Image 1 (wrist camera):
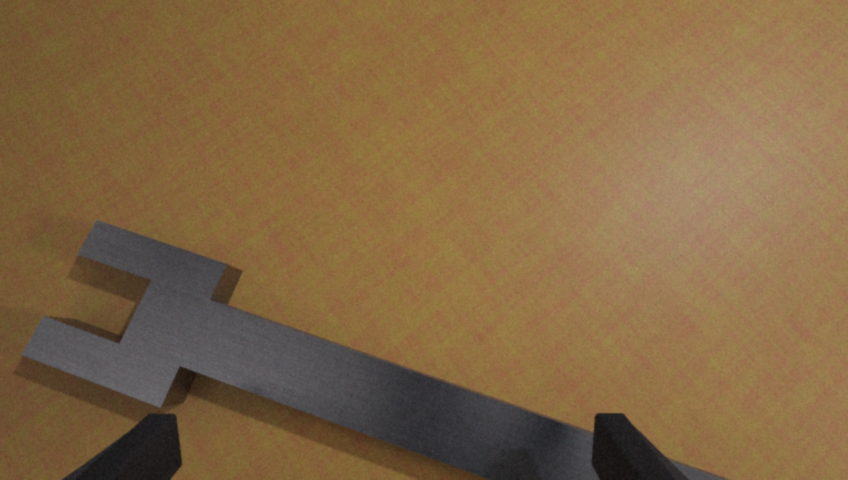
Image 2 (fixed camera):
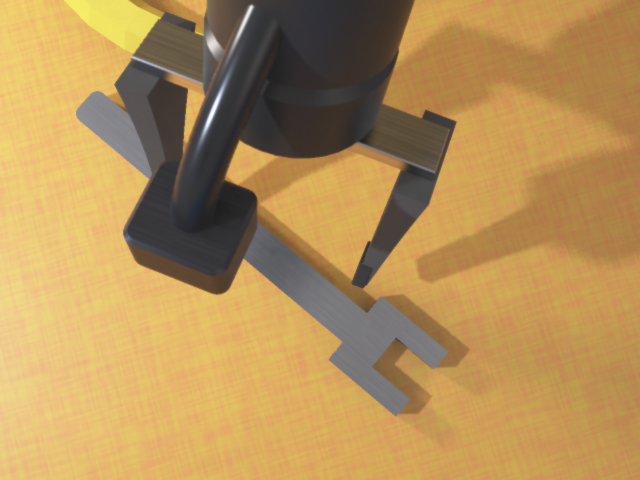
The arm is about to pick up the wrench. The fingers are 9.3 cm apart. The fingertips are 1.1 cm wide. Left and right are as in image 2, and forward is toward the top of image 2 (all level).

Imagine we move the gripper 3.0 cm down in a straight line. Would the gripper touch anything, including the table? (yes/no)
yes
